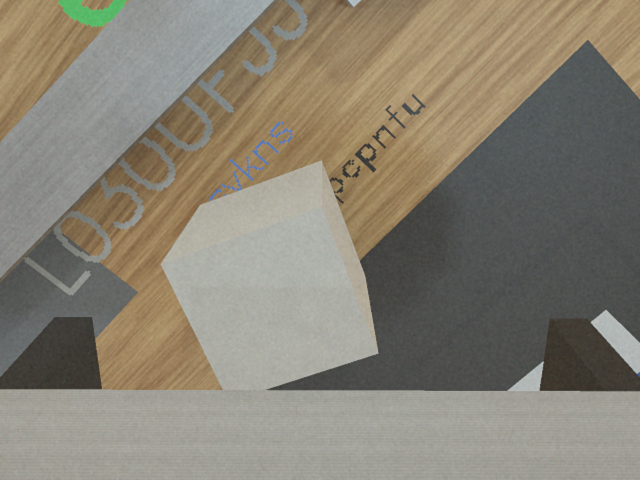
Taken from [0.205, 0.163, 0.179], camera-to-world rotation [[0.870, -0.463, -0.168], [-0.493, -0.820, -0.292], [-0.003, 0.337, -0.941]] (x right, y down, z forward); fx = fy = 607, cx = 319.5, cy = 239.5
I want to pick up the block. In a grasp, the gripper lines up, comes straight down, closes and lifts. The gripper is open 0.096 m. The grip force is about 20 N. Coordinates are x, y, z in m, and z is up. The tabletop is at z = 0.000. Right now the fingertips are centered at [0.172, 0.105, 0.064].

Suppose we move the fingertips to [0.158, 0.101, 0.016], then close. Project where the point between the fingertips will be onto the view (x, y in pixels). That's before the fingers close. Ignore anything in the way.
[287, 300]

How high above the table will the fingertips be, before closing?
0.016 m

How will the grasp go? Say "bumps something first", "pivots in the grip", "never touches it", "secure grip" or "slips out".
secure grip

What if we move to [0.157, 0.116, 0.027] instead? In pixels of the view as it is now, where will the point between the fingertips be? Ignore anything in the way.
[252, 276]

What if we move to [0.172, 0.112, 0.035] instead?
[306, 273]

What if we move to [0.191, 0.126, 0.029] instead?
[347, 187]
